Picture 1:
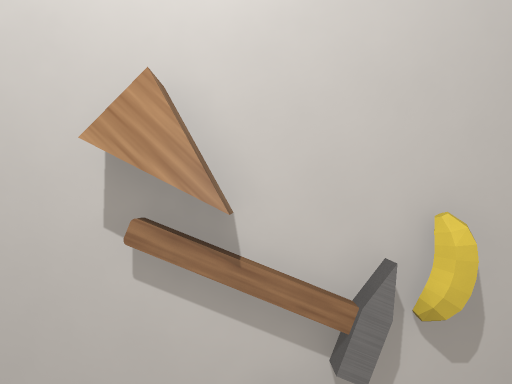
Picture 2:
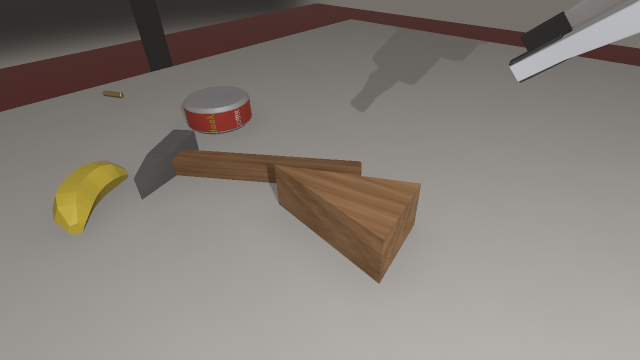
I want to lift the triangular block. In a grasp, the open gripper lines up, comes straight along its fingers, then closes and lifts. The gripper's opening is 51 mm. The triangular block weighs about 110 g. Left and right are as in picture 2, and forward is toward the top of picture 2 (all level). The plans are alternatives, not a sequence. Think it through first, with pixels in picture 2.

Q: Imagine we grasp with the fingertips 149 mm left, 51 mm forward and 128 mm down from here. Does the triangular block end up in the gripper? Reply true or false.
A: Open fingertips: (267, 205) and (299, 174)
Their height above the table: 20 mm
Way in: clear.
The fingers overlap it by 43 mm from their tips.
Width at the pads: 16 mm
Once gripped, the pads press on it about 15° from head-on.
Weight: about 110 g
Center of mass: (354, 214)
The pads can hold that.
Answer: true

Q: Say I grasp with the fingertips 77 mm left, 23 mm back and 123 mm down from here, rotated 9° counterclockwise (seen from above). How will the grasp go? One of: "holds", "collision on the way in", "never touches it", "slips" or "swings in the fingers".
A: Open fingertips: (366, 269) and (382, 221)
Their height above the table: 24 mm
Way in: a finger hits the triangular block at (409, 200).
Answer: collision on the way in

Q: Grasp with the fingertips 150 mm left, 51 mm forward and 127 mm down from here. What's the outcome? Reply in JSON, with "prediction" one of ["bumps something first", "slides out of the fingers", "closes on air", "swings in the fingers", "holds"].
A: Open fingertips: (266, 204) and (298, 174)
Their height above the table: 20 mm
Way in: clear.
The fingers overlap it by 42 mm from their tips.
Width at the pads: 16 mm
Once gripped, the pads press on it about 15° from head-on.
Weight: about 110 g
Center of mass: (354, 214)
The pads can hold that.
Answer: {"prediction": "holds"}

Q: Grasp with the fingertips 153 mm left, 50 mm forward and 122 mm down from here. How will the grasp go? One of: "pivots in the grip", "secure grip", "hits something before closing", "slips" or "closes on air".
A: Open fingertips: (261, 200) and (295, 170)
Their height above the table: 26 mm
Way in: clear.
The fingers overlap it by 34 mm from their tips.
Width at the pads: 15 mm
Once gripped, the pads press on it about 15° from head-on.
Weight: about 110 g
Center of mass: (354, 214)
The pads can hold that.
Answer: secure grip
